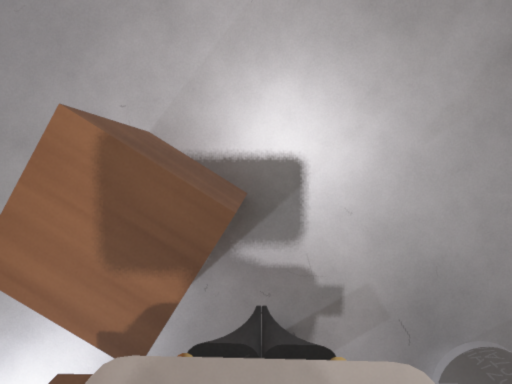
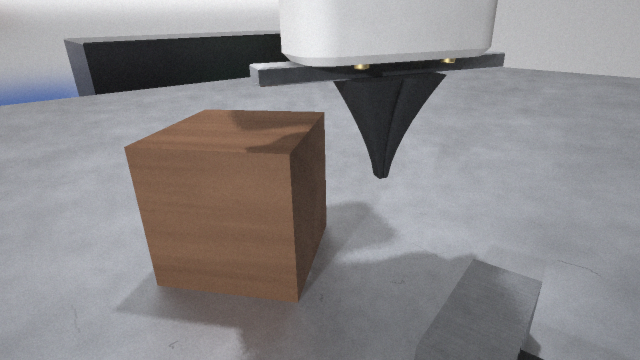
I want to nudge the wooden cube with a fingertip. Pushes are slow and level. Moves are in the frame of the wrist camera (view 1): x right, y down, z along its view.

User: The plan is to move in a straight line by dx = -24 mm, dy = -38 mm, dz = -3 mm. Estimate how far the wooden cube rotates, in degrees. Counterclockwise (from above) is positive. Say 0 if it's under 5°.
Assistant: 22

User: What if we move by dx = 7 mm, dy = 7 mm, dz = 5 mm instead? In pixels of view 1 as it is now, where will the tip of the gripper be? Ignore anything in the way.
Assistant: [278, 321]

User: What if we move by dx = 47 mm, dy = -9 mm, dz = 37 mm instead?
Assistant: [344, 263]

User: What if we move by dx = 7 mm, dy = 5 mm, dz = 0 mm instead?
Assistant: [278, 323]
